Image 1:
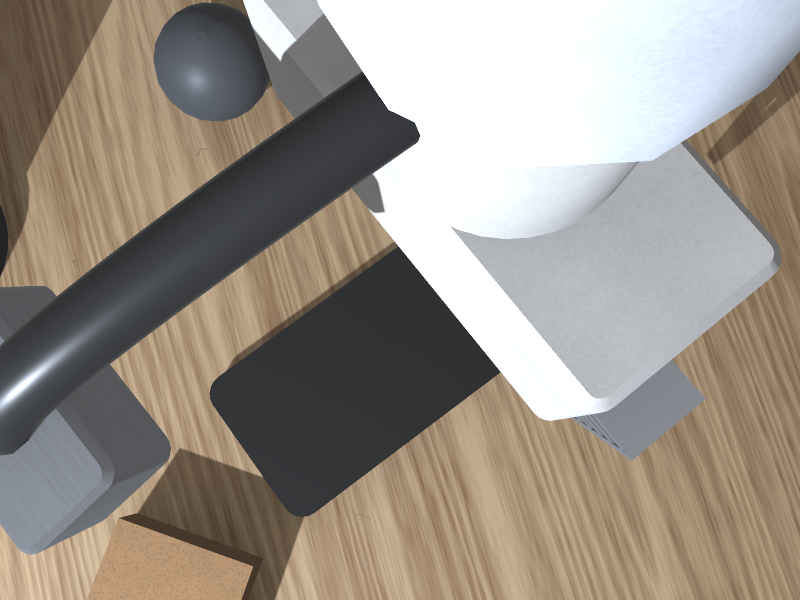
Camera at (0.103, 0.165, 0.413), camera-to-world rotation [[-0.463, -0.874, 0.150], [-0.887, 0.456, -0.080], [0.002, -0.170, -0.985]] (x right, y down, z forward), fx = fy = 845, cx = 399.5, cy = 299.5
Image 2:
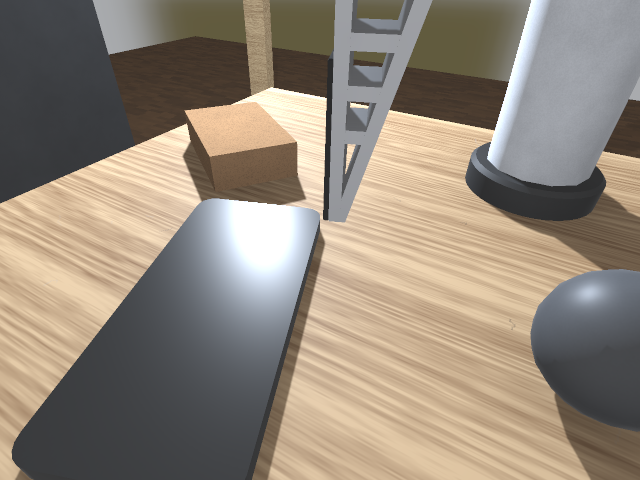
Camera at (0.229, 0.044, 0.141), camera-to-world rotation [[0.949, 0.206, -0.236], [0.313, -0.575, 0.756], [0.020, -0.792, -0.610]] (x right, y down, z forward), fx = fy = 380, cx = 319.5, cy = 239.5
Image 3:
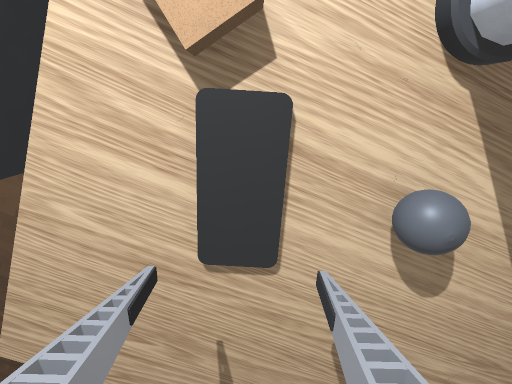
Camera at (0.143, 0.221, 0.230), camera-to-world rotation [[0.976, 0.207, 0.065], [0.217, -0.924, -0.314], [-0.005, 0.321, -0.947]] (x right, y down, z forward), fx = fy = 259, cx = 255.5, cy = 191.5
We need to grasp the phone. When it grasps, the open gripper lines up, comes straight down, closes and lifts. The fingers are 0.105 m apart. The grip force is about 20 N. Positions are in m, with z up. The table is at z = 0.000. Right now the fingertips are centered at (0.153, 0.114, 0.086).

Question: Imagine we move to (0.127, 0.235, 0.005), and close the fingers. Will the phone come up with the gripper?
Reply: No

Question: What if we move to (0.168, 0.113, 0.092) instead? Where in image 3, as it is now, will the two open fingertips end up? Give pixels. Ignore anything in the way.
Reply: (177, 284) and (339, 289)

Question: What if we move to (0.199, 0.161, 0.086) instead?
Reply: (239, 224) and (410, 229)

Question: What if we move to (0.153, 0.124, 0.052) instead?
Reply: (174, 234) and (310, 238)

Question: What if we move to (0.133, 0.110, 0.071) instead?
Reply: (136, 259) and (283, 263)

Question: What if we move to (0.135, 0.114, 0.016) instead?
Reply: (165, 222) and (280, 225)

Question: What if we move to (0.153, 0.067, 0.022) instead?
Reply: (177, 271) and (287, 275)

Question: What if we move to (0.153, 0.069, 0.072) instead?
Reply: (158, 309) and (295, 313)

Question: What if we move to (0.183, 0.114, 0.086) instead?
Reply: (201, 281) and (359, 286)
